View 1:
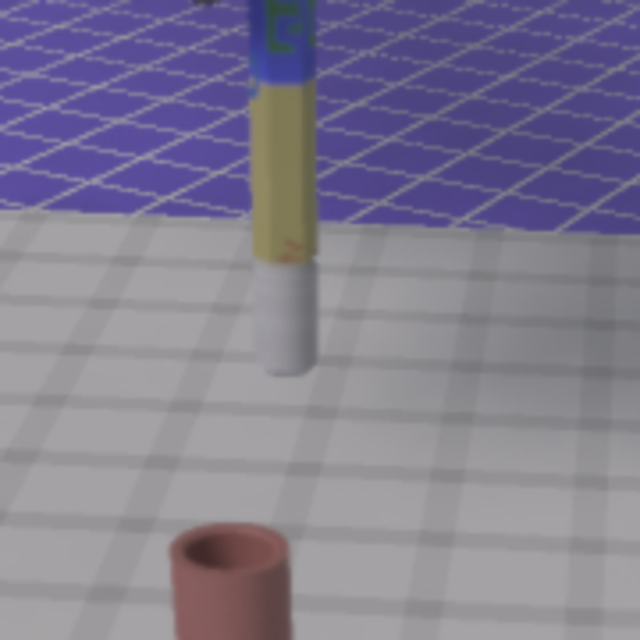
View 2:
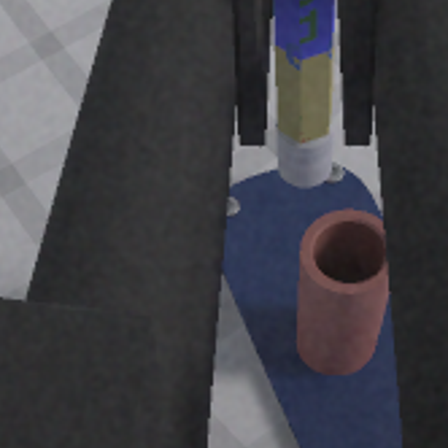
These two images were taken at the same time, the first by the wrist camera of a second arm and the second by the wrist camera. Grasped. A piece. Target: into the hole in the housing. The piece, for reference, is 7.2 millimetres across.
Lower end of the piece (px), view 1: (286, 369)
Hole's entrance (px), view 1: (229, 548)
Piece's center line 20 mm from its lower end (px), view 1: (284, 192)
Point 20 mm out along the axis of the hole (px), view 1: (221, 387)
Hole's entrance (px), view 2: (349, 250)
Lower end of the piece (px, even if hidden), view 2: (304, 167)
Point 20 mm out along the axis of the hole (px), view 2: (357, 194)
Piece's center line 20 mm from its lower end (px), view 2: (304, 91)
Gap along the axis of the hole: 21.4 mm
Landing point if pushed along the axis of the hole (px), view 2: (302, 230)
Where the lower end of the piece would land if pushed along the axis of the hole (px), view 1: (292, 540)

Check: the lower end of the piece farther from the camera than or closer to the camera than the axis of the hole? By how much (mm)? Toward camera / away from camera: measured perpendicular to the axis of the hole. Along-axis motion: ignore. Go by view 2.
2.9 mm farther

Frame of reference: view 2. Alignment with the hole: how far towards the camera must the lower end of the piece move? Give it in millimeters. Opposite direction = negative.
2.9

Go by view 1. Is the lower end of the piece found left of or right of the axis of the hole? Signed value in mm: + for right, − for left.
7.6
